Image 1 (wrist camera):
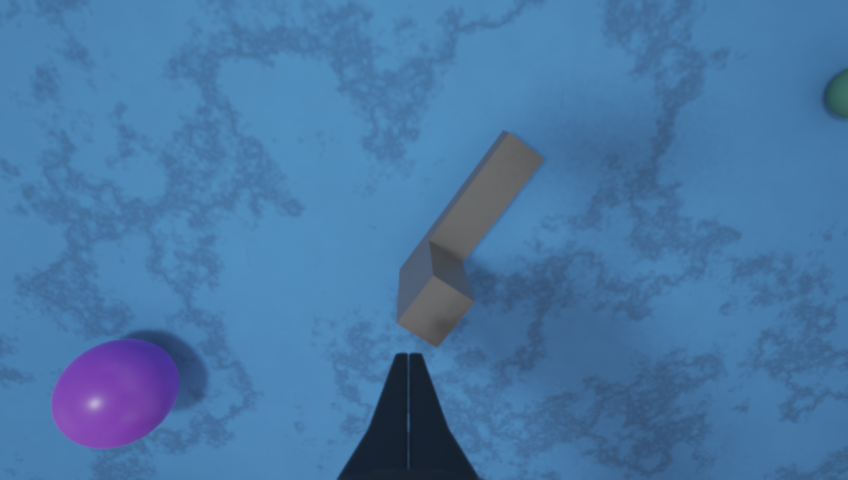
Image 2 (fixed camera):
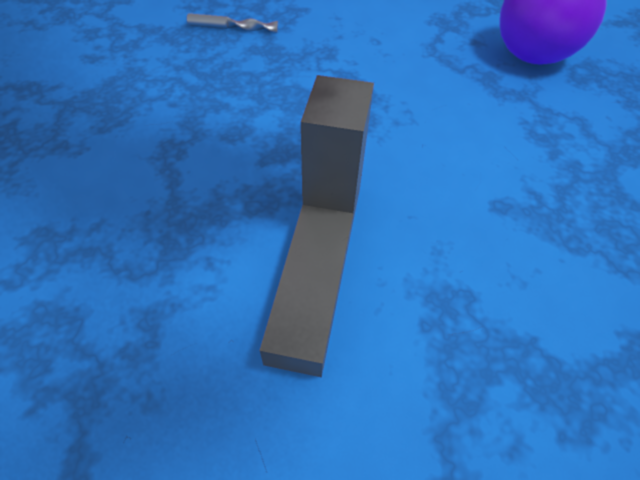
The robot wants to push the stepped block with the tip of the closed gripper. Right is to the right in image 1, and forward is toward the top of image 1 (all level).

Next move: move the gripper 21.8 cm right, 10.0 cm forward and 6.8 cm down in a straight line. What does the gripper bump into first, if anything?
Nothing
